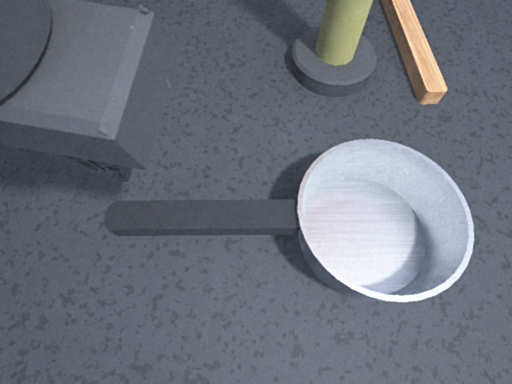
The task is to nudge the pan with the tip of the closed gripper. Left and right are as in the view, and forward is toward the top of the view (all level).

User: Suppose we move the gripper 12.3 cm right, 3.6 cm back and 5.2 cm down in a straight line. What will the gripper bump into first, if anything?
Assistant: The pan
